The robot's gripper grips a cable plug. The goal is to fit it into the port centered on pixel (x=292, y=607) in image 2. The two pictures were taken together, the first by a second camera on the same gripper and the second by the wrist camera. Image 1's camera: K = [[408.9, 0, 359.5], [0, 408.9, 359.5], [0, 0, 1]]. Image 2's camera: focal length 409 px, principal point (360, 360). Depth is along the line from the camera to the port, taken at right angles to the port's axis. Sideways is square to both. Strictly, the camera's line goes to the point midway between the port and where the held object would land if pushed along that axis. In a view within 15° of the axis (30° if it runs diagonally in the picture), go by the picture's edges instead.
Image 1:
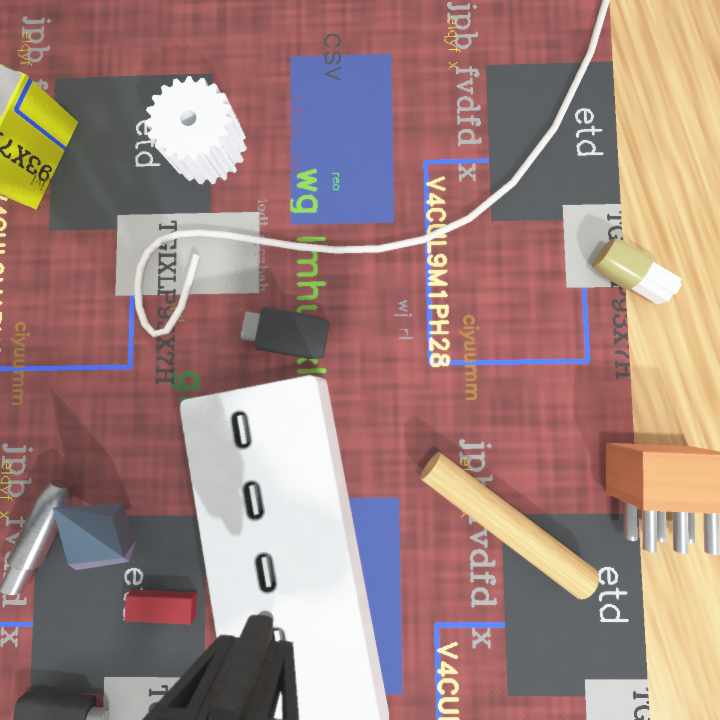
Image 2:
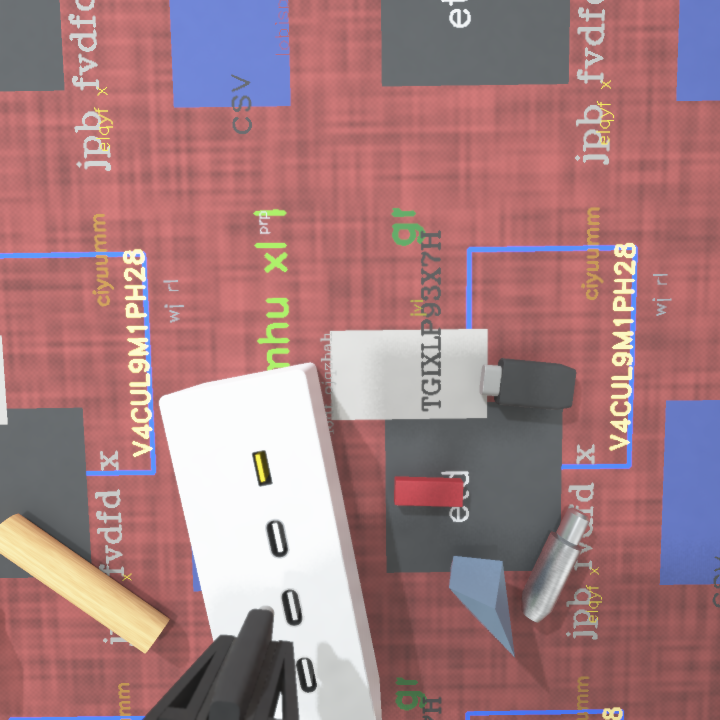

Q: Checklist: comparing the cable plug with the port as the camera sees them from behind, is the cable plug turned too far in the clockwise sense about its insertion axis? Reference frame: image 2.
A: Yes
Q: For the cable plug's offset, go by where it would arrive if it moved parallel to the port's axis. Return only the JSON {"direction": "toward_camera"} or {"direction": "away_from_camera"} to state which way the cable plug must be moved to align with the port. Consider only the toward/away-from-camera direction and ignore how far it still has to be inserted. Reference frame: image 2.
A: {"direction": "away_from_camera"}
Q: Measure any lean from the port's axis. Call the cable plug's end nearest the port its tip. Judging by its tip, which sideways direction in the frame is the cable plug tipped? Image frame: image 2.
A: Right
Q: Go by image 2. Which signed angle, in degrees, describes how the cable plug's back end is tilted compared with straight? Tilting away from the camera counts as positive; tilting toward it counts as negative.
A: -3°
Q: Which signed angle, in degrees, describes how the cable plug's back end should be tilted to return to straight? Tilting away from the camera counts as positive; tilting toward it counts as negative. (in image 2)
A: +3°
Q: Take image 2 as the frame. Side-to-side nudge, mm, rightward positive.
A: 7.1 mm
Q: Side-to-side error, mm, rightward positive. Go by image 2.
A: -7.1 mm
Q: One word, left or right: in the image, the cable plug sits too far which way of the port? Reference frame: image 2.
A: left
